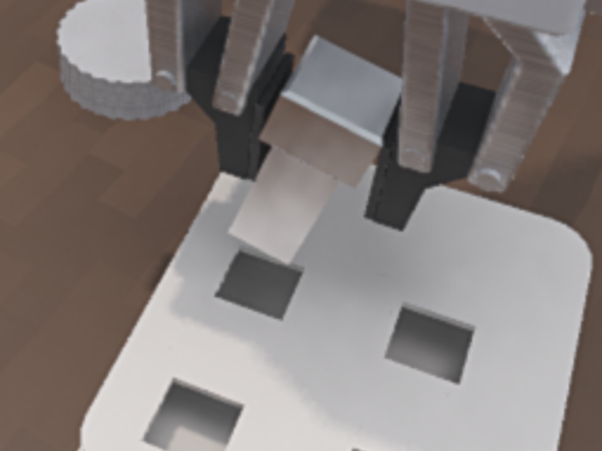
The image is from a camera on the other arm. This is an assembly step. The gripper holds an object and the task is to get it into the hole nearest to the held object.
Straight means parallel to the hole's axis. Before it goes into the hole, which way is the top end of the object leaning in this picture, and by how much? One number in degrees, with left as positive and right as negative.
-15°
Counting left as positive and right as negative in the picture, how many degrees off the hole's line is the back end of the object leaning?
-15°
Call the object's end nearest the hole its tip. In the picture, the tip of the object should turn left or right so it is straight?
right
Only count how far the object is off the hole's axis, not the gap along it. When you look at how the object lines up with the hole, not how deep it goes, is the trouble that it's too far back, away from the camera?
Yes
